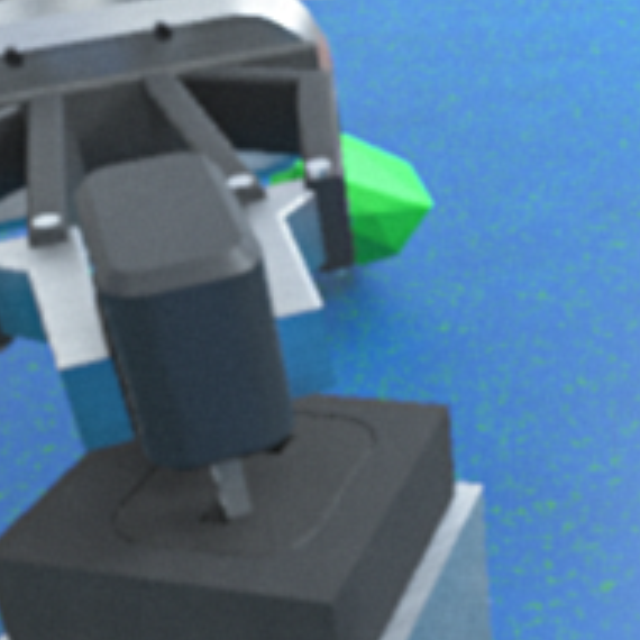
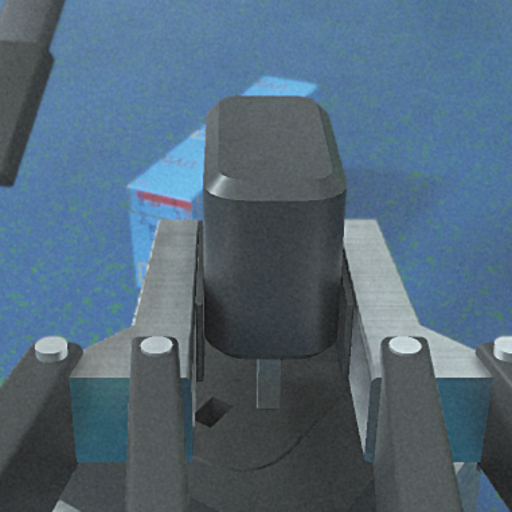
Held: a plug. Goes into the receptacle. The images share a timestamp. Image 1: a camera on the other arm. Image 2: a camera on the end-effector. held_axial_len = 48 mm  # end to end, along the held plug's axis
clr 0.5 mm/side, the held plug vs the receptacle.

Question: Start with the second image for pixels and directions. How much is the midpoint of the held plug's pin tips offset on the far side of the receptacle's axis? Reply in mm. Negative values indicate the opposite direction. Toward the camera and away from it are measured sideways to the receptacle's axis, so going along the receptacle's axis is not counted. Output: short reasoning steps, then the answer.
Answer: The second image: lower end at [265, 366], receptacle at [244, 381]
The first image: lower end at [223, 470], receptacle at [249, 475]
Let g be the gap along the axis, d the offset away from the second image's camera, and s the offset to the right in the second image
s ≈ 4.2 mm
In the second image it looks 2.6 mm out along the axis: 0.77 g + 0.63 d - 0.01 s = 2.6
In the first image it looks 1.6 mm out along the axis: 0.86 g - 0.51 d - 0.05 s = 1.6
Solving: g = 2.7 mm, d = 0.9 mm
So: 0.9
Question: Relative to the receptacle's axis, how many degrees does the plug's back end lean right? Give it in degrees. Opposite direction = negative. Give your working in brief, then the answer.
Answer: Lower end at [265, 366]
30 mm back along its center line: [269, 229]
If it were straight, that would be at [263, 235]
The difference has a component of 6.3 px right
At about 5.56 px/mm, that's 6.3 / 5.56 = 1.1 mm
Its back end leans asin(1.1 / 30) = 2° that way, so its lower end points left
So: 2
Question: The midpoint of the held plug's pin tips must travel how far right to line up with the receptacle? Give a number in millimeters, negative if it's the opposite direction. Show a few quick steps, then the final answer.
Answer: Lower end at [265, 366], receptacle at [244, 381]
Gap along the axis ≈ 2.7 mm
Pushed straight in, it lands at [266, 377]
Its miss has a component of 21.4 px right
Scale that way ≈ 5.08 px/mm
Offset = 21.4 / 5.08 = 4.2 mm
So: -4.2
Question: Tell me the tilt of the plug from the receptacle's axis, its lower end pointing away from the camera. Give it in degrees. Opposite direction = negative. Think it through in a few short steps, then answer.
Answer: If it were straight, the plug would be seen about 52° from end-on
It's seen about 56° from end-on
Its back end leans 56 - 52 = 4° away from the camera, so its lower end points toward the camera
So: -4
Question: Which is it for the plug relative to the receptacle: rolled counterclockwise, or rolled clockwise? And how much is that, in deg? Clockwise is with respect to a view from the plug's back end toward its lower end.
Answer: 36° counterclockwise
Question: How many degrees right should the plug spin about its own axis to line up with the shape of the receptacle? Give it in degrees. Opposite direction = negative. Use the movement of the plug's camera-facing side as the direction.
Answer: -36
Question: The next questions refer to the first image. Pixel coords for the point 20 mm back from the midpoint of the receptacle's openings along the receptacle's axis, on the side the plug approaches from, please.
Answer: [230, 373]
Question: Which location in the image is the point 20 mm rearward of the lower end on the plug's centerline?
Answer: [199, 371]
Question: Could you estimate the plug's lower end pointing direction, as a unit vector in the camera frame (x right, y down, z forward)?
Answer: [0.07, 0.80, 0.60]
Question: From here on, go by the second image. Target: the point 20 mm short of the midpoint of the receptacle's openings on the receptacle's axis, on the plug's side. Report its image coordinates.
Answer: [241, 297]
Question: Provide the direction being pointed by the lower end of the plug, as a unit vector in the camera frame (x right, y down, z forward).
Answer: [0.00, 0.88, 0.48]
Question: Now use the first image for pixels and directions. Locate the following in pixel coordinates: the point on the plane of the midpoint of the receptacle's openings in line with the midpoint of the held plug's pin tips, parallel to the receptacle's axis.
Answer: [226, 483]
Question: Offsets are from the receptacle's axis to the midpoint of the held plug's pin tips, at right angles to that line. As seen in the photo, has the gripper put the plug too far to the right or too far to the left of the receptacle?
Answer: It has put it too far to the left.
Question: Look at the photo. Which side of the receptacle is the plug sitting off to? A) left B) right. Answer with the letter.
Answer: A
